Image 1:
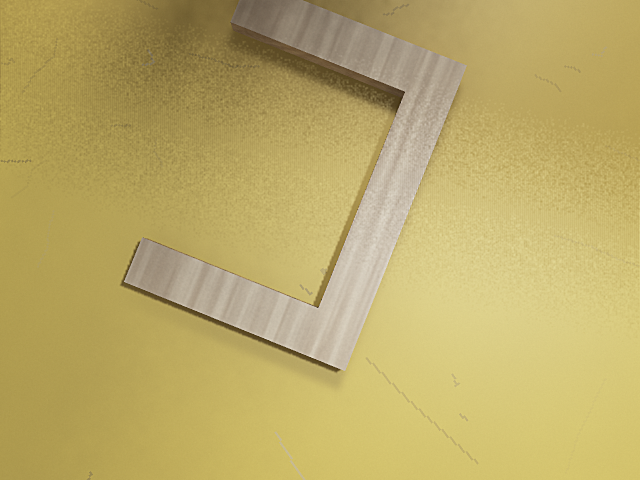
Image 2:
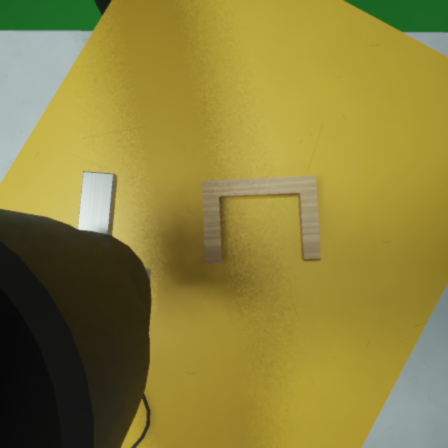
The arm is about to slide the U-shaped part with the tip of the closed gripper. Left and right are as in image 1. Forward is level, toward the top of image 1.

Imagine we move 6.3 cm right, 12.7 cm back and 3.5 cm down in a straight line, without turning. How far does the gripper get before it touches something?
All the way
